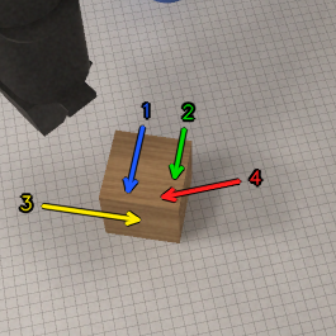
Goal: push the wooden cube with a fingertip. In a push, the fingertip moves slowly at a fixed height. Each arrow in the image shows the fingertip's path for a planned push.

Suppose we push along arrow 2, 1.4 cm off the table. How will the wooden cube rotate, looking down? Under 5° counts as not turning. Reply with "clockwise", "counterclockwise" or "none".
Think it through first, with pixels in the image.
The push goes from (184, 129) to (174, 176).
In the image, it goes mostly down.
The center of mass is at (148, 187). Projected to the push's height, it's at (148, 196).
The push's line passes right of the center of mass.
Pushing down, right of the center of mass, turns it clockwise.
Answer: clockwise
